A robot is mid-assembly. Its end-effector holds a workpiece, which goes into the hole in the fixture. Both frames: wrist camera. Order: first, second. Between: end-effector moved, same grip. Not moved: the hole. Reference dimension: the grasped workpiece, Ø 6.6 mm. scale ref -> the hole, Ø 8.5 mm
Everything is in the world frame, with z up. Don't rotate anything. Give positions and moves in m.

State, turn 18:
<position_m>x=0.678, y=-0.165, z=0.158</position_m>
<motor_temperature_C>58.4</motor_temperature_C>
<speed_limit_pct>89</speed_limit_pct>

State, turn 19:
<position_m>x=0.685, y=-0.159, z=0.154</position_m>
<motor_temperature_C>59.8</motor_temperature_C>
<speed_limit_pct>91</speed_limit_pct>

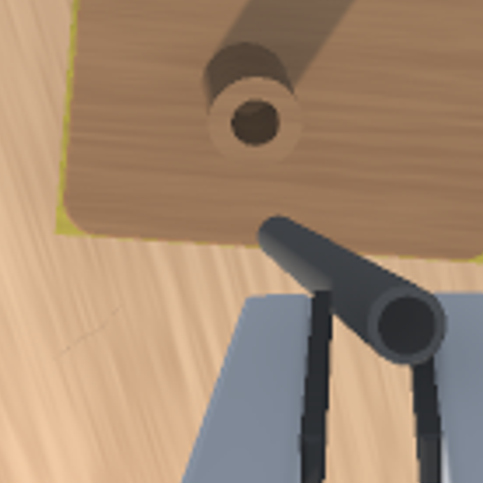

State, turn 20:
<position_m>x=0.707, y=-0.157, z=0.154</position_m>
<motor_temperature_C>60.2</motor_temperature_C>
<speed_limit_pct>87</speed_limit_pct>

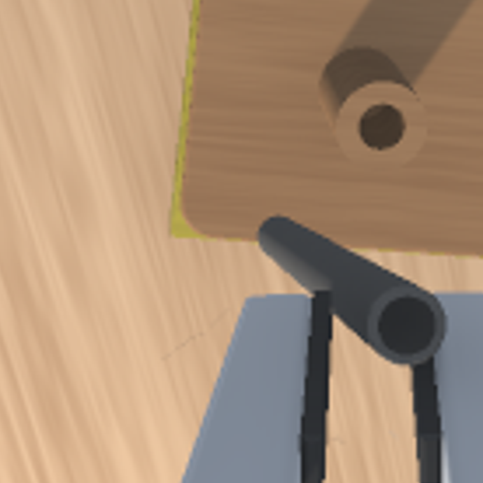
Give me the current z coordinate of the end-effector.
0.154
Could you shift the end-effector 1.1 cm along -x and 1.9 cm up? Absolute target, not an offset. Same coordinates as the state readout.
x=0.696, y=-0.157, z=0.173
